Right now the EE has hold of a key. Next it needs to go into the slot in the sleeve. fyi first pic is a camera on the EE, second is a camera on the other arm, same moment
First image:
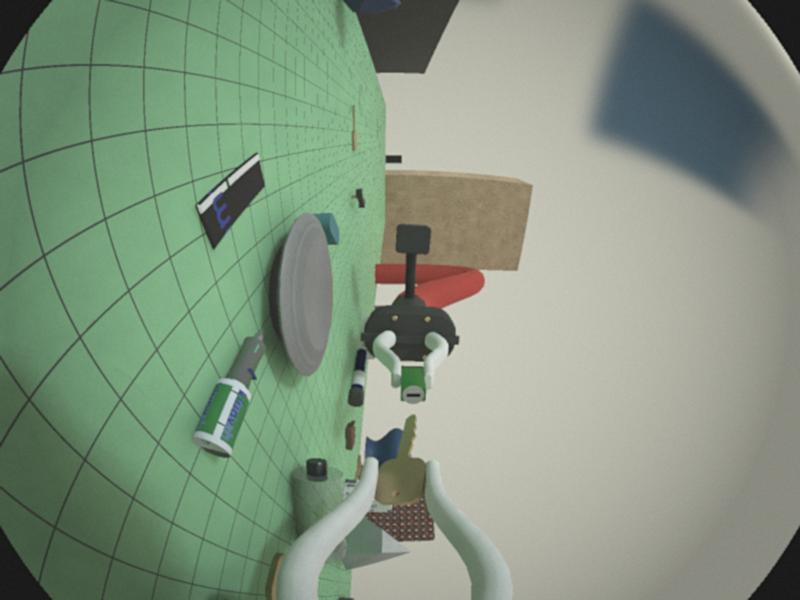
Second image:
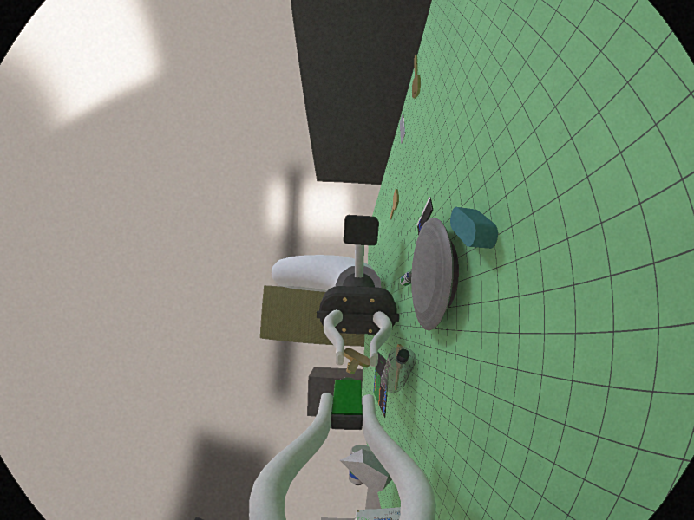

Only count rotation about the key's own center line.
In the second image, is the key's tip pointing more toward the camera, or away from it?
toward

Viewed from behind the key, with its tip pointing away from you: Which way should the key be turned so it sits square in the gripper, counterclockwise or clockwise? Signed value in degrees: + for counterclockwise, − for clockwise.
-26

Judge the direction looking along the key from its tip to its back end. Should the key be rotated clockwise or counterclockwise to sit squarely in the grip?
counterclockwise

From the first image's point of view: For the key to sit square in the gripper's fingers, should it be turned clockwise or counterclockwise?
clockwise
